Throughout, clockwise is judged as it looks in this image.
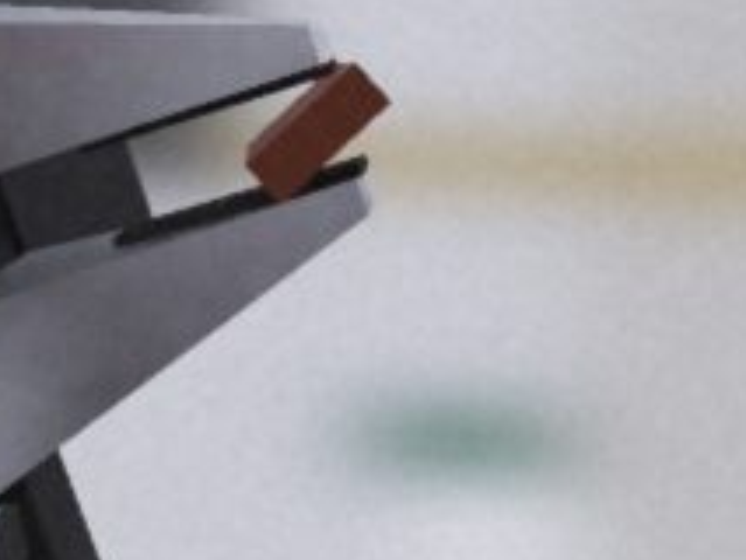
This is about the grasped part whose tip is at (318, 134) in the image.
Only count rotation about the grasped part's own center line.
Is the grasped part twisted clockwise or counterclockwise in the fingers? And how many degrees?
25 deg counterclockwise

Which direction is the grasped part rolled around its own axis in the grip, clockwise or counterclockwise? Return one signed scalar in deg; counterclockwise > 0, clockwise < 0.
+25
